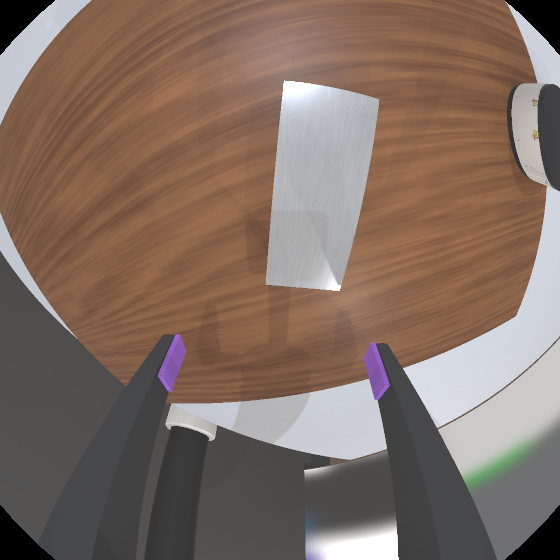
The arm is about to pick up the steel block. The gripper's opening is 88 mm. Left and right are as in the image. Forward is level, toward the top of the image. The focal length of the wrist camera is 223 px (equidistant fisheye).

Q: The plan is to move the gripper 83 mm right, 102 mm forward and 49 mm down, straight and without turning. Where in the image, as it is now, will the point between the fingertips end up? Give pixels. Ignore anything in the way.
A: [431, 132]

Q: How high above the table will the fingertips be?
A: 10 mm

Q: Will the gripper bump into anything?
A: Yes

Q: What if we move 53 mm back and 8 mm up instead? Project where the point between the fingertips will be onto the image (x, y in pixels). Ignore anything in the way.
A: [276, 412]

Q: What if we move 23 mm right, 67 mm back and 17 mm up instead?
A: [311, 432]

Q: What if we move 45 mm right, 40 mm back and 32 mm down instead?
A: [341, 349]

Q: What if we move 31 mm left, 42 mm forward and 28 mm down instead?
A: [208, 240]

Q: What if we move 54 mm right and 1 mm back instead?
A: [384, 348]

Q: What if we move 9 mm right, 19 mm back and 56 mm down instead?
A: [291, 305]

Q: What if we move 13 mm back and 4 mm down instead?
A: [275, 359]

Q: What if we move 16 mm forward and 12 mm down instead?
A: [275, 307]
